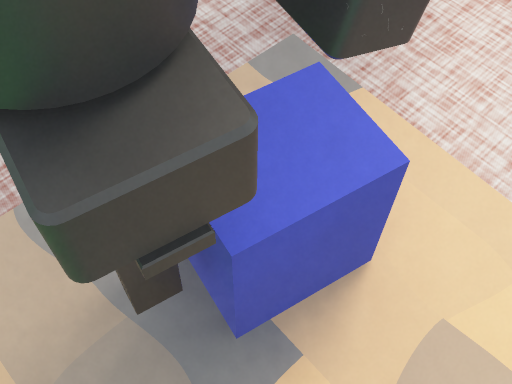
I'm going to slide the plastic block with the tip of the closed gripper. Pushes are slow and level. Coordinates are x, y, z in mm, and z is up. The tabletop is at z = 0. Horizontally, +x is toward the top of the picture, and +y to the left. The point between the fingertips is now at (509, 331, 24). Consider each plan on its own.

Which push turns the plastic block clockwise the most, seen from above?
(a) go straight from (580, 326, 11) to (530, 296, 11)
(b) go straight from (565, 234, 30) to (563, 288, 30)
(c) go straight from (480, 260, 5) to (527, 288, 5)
(c)

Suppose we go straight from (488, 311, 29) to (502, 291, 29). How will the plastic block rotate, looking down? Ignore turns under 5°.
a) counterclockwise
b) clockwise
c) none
a

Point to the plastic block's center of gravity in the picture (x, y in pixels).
(276, 206)

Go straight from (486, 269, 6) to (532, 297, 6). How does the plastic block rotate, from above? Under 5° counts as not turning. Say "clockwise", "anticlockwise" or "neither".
clockwise
